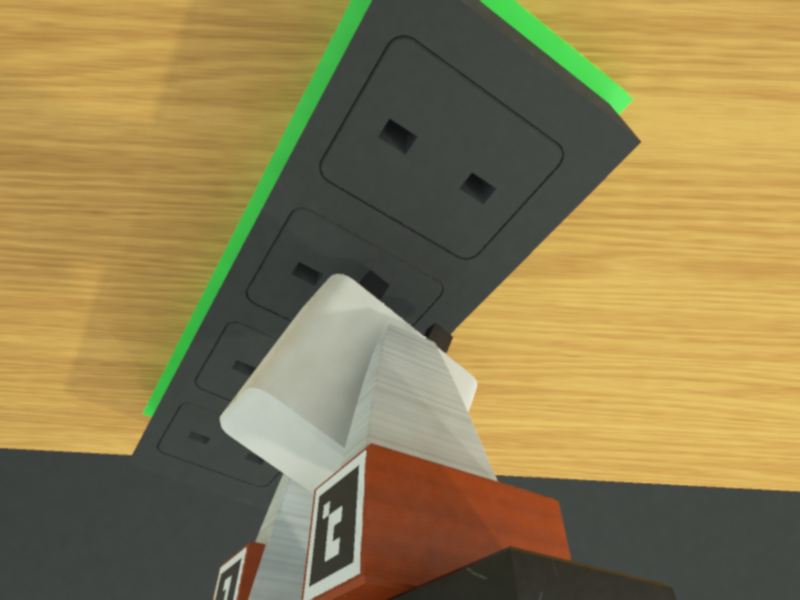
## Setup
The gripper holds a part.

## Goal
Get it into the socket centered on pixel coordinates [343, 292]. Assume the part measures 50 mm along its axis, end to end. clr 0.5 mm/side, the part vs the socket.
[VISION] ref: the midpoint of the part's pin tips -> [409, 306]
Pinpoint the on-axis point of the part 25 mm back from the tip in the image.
[371, 376]
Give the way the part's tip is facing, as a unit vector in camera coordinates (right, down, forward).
[0.36, -0.64, 0.68]
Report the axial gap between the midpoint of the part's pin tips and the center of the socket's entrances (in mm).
5.4
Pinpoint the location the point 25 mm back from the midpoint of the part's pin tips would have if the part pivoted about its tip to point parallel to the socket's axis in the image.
[405, 377]
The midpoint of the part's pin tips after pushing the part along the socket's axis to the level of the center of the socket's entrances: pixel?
[409, 293]
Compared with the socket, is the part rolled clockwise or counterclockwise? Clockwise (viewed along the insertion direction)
clockwise
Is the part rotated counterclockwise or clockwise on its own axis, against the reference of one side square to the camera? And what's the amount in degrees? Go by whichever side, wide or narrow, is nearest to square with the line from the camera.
16 degrees clockwise
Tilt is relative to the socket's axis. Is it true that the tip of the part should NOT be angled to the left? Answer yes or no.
no
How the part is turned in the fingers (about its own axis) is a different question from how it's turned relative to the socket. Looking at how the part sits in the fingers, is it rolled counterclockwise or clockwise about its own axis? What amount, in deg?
3 degrees clockwise
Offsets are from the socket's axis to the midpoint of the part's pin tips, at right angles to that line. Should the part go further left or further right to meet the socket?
left
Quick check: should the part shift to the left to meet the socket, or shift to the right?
It should shift to the left.
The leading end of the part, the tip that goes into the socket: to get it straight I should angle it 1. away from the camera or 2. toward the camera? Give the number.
1
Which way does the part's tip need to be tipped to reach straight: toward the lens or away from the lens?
Away from the lens, by 6°.
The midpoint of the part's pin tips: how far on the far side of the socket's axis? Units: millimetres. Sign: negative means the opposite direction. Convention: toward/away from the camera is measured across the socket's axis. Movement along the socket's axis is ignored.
-2.8
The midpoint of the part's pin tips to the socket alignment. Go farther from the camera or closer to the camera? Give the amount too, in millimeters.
2.8 mm farther
